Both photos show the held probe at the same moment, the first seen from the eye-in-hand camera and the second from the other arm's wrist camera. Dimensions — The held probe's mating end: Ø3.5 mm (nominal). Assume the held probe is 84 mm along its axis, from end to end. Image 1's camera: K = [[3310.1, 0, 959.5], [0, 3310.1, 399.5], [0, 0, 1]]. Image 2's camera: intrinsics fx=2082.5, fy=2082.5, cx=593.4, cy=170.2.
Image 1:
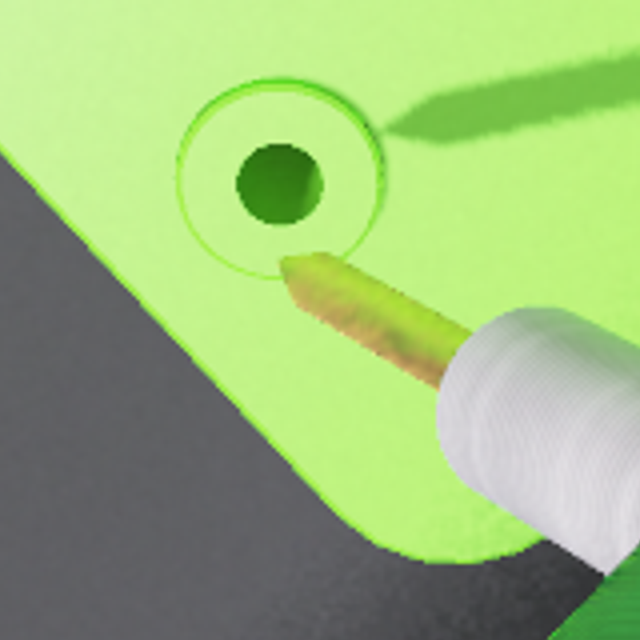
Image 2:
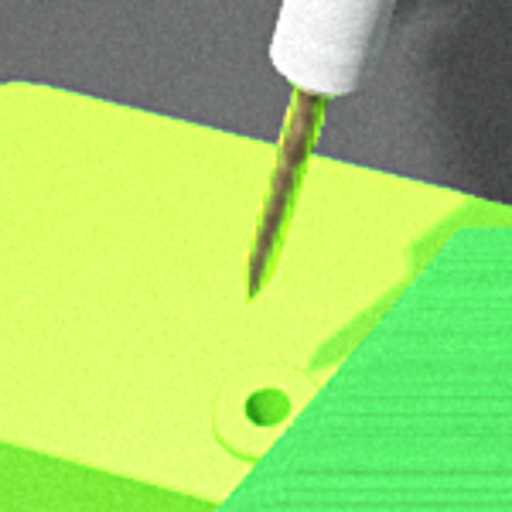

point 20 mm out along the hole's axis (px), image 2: (250, 301)
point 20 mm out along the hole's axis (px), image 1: (282, 277)
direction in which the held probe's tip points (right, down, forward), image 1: [-0.55, -0.25, 0.80]
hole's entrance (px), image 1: (280, 184)
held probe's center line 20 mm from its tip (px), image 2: (293, 155)
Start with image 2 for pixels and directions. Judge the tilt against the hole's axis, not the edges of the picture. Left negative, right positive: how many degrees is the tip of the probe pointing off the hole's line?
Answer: -19°
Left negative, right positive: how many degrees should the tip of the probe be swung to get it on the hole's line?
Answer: 19°
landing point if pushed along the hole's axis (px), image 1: (279, 174)
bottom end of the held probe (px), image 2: (248, 303)
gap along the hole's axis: 19.0 mm
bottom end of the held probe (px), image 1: (281, 262)
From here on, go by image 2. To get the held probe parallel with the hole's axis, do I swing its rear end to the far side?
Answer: no
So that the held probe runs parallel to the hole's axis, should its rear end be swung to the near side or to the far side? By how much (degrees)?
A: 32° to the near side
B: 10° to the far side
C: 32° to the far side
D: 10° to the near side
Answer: D
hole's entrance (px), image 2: (267, 407)
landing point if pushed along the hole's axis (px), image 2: (264, 403)
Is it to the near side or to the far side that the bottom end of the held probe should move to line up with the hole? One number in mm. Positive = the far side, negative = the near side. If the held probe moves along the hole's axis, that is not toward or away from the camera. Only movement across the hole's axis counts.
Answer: -0.6
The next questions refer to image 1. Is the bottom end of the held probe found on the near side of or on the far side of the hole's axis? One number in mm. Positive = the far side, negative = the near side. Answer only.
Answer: -0.6
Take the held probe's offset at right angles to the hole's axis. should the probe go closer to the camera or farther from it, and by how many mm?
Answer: farther from the camera, 0.6 mm
